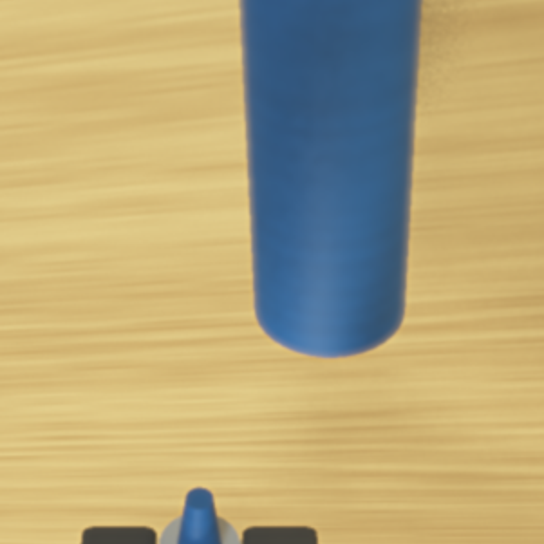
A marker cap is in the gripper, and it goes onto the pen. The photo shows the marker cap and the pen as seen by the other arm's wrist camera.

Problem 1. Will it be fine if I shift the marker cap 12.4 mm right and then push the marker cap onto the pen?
No. That move goes the wrong way. Swing the marker cap's back end 4° right, pivoting on its leading end. Move the marker cap 12.4 mm left. Then guide it straight on.

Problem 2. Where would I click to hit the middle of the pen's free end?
(199, 498)

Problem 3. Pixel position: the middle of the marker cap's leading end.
(329, 308)

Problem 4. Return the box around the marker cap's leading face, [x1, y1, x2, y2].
[255, 262, 404, 359]

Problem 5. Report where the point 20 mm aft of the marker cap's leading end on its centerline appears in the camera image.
(329, 130)

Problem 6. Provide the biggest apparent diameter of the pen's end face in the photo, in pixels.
28

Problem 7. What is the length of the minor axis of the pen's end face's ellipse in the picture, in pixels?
22

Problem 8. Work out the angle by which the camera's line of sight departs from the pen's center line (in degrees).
40

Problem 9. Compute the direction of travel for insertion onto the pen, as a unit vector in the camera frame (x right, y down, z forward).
[0.00, 0.82, 0.57]

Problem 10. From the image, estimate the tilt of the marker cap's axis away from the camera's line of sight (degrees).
49

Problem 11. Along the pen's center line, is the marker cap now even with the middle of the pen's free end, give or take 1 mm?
no

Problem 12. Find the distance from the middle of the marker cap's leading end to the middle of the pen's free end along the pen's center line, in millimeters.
28.3

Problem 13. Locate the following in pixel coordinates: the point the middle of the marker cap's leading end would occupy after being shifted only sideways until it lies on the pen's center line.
(199, 303)

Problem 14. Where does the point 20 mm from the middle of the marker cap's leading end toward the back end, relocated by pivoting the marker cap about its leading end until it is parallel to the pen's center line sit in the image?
(344, 129)

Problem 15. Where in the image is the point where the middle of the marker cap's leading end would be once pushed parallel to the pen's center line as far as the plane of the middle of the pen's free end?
(311, 503)
